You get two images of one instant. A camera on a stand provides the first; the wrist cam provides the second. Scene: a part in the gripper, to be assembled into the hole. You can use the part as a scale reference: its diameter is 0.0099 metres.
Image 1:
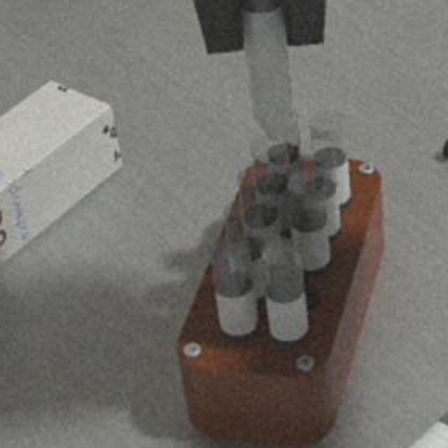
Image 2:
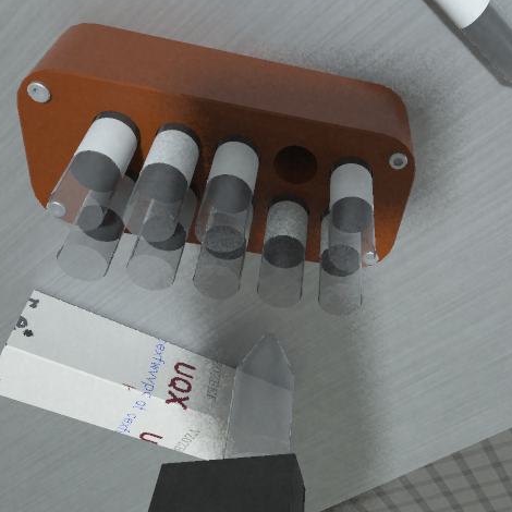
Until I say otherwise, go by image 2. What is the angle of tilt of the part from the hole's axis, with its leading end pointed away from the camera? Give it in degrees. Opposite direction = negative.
0
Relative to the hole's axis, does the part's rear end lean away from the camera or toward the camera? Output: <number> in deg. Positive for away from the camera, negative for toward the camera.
0
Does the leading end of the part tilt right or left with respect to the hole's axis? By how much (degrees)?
0 degrees
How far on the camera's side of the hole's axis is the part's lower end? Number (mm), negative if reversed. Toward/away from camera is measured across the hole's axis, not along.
-3
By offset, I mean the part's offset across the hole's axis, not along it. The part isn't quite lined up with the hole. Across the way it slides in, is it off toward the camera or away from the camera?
away
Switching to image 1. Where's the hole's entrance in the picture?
x=301, y=298
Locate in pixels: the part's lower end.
x=275, y=139
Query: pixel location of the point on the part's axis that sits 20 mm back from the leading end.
x=268, y=75
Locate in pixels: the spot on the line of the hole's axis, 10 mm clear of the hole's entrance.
x=298, y=272
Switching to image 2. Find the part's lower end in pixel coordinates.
x=269, y=337
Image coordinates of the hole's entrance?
x=295, y=165
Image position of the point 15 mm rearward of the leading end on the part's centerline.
x=262, y=404
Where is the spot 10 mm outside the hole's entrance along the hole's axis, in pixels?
x=293, y=188
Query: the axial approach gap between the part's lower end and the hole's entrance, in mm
54
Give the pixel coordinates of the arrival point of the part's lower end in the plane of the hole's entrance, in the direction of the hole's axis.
x=288, y=175
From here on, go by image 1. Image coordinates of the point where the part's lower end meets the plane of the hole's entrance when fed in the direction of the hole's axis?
x=291, y=294
